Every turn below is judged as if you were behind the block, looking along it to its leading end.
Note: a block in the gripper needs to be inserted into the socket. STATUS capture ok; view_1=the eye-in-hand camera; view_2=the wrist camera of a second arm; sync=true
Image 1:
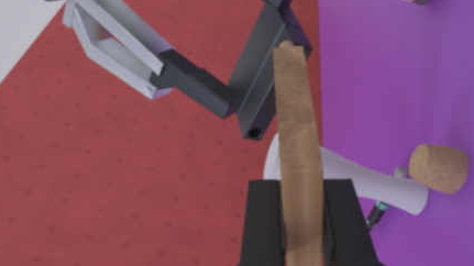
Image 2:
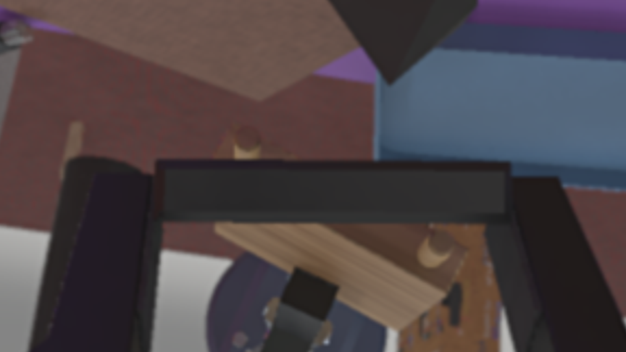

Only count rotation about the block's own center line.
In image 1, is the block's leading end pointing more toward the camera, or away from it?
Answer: away
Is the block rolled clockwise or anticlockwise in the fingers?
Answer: anticlockwise
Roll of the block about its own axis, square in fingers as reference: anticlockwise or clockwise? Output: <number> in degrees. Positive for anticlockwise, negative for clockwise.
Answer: 4
